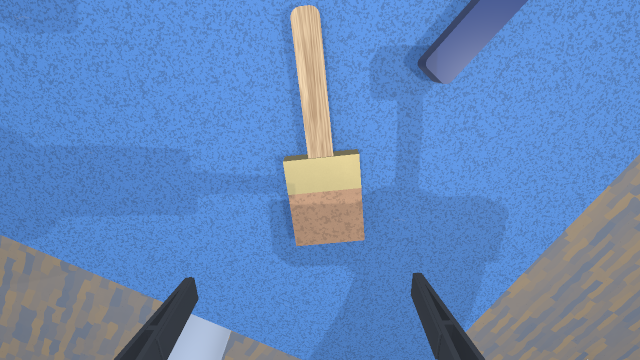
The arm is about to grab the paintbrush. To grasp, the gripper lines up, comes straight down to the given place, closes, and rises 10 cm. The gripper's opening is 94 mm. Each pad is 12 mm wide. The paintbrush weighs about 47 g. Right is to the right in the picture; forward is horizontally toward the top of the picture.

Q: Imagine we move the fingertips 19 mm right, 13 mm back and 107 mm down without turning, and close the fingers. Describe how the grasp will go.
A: It's held firmly, and lifts cleanly.
